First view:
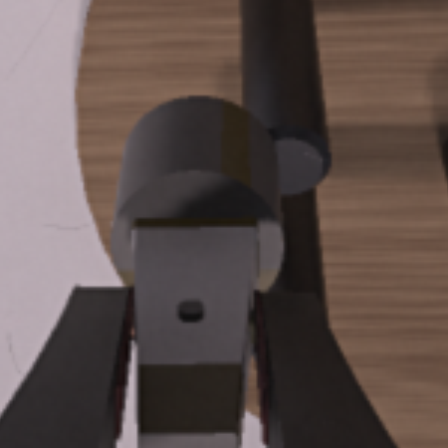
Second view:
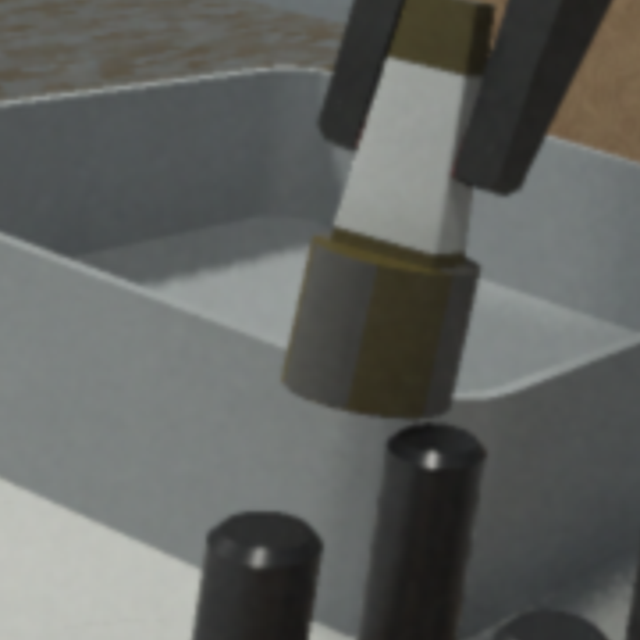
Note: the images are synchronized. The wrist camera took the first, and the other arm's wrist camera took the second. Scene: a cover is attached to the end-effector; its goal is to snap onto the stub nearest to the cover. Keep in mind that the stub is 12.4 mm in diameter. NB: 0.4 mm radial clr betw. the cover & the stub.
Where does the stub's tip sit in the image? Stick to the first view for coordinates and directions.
[288, 167]
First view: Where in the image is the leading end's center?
[200, 164]
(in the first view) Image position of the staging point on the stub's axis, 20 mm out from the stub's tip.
[296, 276]
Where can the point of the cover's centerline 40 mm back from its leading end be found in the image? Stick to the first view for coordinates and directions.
[191, 374]
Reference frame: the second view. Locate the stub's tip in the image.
[438, 438]
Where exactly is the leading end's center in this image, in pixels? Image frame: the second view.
[366, 394]
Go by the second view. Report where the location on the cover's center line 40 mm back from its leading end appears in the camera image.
[434, 82]
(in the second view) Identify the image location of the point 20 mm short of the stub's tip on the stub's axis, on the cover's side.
[462, 280]
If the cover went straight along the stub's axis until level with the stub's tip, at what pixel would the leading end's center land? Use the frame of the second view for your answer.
[364, 406]
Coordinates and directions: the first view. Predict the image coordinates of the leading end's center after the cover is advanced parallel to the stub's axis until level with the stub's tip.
[200, 156]
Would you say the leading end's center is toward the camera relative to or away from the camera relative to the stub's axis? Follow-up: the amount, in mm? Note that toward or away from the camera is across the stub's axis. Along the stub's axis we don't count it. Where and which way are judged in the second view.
away, 8 mm
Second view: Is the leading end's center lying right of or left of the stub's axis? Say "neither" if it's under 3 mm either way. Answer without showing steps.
left
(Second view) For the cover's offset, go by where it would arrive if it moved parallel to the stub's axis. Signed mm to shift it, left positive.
-10 mm
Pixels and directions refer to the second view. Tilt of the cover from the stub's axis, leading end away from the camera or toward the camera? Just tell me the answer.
toward
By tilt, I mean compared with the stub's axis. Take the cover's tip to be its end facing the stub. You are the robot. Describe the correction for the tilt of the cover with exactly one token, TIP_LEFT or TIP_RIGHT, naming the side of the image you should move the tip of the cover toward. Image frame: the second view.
TIP_RIGHT
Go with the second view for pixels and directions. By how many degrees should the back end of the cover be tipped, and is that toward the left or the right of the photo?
3.5°, toward the left.
